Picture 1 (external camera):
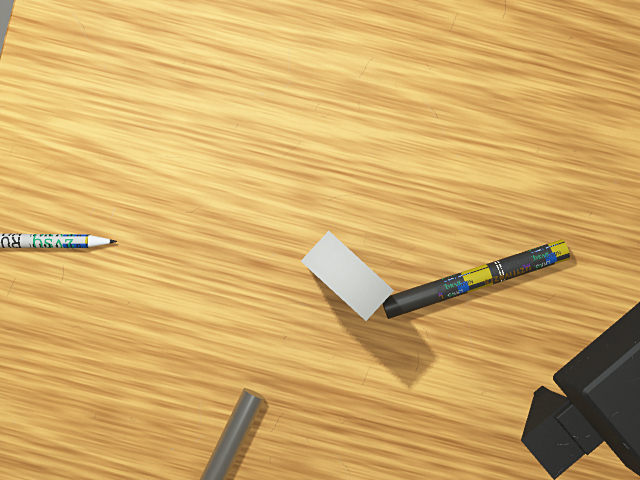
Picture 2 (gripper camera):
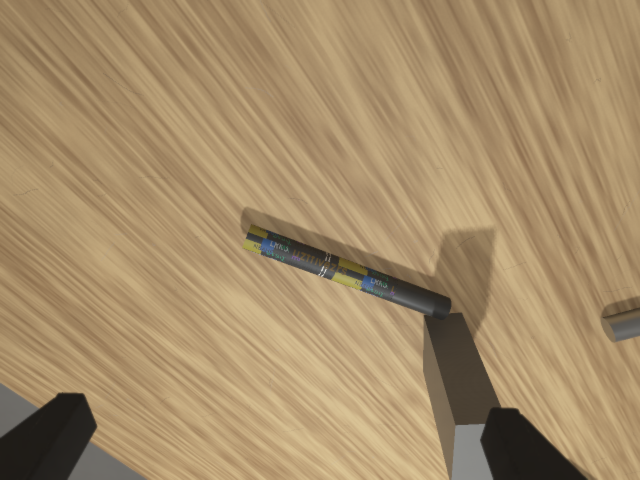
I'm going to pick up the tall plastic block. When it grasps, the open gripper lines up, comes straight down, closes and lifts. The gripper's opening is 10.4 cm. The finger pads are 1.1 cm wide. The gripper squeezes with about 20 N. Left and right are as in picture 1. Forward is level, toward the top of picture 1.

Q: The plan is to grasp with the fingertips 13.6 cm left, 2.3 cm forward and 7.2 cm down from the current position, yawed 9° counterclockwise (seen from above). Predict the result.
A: It's held firmly, and lifts cleanly.
